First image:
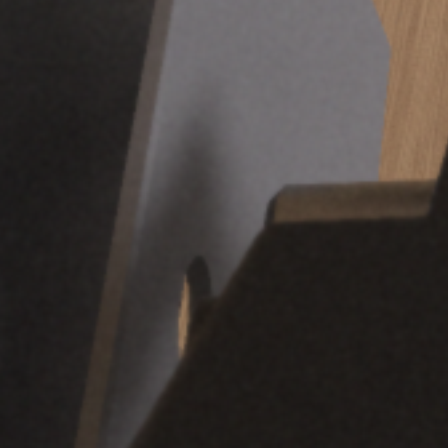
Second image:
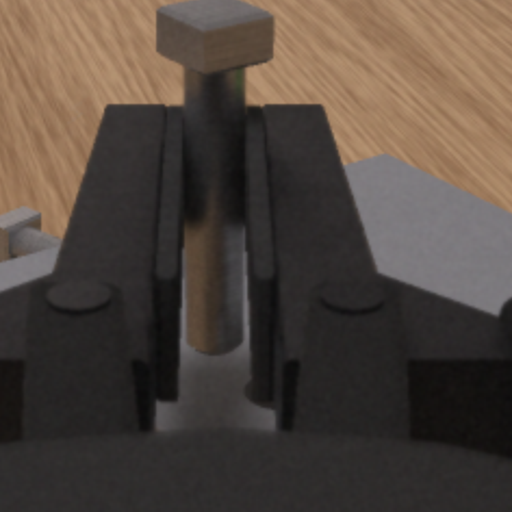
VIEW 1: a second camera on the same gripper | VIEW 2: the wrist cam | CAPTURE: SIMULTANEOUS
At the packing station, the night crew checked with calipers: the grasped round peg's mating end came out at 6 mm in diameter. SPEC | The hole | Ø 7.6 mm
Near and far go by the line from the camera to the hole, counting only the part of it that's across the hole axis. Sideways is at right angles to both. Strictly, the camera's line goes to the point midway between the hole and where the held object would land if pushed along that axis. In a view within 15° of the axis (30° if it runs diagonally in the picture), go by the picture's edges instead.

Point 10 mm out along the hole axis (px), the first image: (346, 312)
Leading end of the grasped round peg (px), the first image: (271, 233)

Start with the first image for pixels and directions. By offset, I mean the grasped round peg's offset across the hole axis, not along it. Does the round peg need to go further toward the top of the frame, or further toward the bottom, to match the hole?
Further toward the bottom

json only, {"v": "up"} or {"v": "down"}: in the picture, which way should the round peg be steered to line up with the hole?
{"v": "down"}

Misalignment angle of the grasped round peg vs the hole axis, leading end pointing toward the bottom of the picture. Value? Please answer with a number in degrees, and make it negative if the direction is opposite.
0
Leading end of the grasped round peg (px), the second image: (214, 345)
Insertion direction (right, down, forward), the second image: [0.00, 0.93, 0.38]
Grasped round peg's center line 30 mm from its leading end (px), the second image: (214, 65)
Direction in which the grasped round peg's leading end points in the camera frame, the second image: [0.00, 0.93, 0.37]
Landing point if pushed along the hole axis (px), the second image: (214, 397)
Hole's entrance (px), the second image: (280, 391)
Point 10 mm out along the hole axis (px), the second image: (281, 305)
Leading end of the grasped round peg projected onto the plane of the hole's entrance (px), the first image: (178, 236)

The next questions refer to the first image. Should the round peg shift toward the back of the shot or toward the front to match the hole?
Toward the back

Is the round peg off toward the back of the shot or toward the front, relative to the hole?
Toward the front
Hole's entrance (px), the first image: (195, 316)
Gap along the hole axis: 6 mm

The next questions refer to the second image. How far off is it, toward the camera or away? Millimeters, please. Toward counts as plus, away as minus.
+1 mm

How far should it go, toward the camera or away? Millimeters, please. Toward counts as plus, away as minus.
-1 mm

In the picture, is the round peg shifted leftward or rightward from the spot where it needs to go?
It's shifted leftward.

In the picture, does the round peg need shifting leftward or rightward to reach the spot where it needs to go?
It needs shifting rightward.
